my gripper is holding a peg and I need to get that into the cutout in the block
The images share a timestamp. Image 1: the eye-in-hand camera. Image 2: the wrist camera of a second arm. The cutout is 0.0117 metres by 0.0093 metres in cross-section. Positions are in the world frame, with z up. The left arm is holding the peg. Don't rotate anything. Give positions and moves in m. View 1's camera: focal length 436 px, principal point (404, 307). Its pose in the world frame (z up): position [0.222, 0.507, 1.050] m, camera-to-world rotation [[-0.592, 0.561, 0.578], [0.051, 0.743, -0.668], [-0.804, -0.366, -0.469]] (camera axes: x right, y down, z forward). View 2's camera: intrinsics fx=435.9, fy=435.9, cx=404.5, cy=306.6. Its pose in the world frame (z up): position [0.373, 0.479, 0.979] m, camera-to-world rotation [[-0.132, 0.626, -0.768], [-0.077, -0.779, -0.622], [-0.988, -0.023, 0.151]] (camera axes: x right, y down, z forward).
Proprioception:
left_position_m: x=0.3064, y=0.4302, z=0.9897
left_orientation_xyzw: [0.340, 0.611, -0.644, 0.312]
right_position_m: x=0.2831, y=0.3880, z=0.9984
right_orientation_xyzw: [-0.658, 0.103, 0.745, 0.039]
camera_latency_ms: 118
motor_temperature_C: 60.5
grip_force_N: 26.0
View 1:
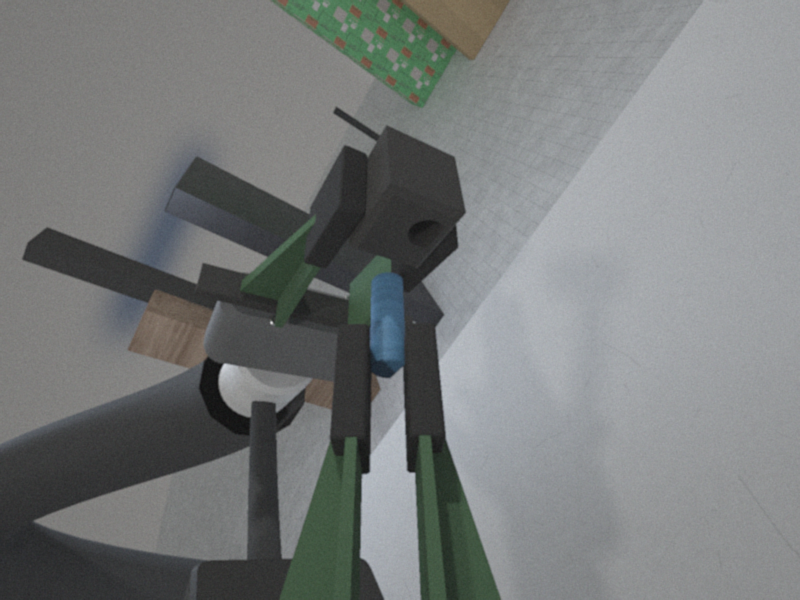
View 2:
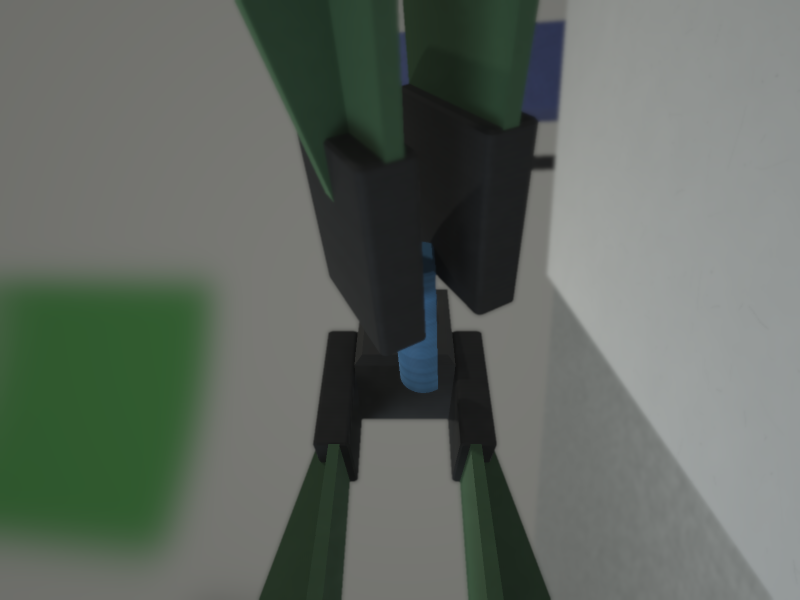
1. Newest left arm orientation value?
[0.340, 0.611, -0.644, 0.312]
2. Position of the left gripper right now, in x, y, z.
x=0.3064, y=0.4302, z=0.9897
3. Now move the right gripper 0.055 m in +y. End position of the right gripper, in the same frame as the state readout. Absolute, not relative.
x=0.2831, y=0.4430, z=0.9984
